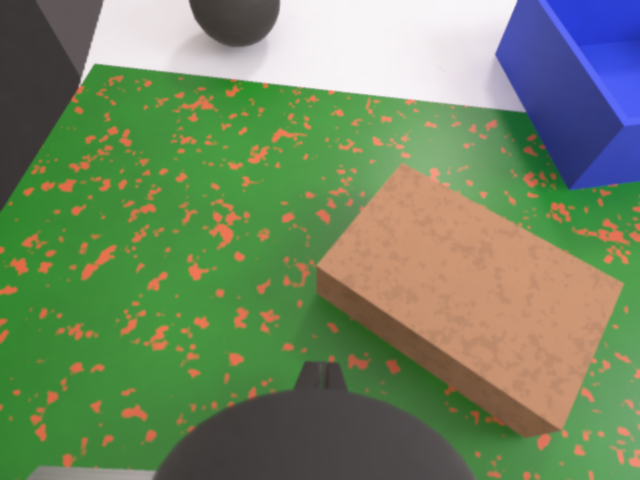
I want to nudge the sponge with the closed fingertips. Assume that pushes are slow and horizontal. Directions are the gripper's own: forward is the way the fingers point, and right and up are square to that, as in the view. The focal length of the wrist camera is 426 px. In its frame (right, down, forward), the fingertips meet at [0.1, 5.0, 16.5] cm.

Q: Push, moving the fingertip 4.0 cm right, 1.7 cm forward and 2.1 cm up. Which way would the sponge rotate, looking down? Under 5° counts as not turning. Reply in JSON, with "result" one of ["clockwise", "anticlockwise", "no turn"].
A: {"result": "no turn"}

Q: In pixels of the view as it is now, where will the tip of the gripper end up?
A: [419, 308]

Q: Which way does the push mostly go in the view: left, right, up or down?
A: right
